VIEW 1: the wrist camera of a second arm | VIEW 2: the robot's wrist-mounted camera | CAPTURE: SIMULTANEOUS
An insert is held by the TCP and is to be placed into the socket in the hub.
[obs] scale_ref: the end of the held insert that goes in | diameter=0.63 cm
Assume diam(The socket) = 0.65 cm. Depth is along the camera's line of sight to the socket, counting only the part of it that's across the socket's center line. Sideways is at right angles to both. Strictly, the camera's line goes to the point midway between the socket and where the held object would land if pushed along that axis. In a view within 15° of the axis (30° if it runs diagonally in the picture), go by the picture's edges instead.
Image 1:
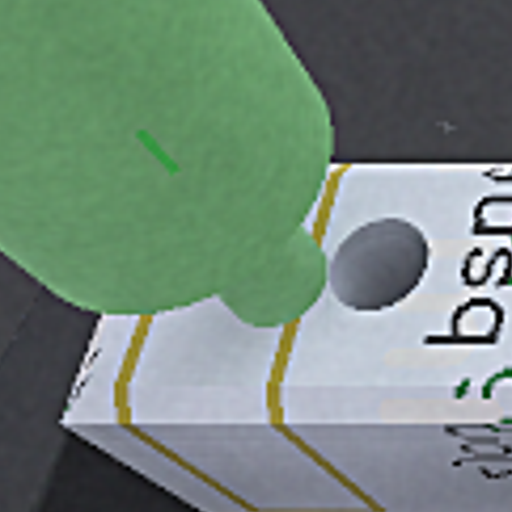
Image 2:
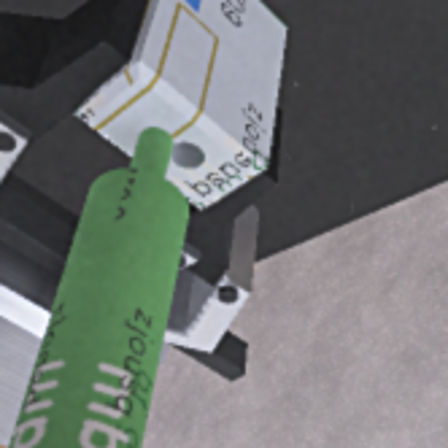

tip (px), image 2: (156, 139)
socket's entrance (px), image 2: (187, 155)
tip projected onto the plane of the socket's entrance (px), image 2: (156, 139)
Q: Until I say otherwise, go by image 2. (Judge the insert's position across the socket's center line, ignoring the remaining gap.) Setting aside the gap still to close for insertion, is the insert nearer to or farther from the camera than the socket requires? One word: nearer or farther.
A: nearer
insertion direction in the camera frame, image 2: [0.02, -0.75, 0.66]
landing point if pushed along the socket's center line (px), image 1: (281, 283)
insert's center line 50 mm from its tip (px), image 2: (95, 374)
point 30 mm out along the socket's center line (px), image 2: (158, 280)
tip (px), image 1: (280, 282)
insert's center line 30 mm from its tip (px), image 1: (67, 47)
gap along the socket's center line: 0.2 mm
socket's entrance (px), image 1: (379, 263)
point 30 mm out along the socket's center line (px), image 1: (196, 24)
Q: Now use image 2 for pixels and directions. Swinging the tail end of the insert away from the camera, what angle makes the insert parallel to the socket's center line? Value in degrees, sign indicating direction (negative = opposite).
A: -0.6
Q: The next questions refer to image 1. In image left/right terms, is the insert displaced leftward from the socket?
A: Yes
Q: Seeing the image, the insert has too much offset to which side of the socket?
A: The left
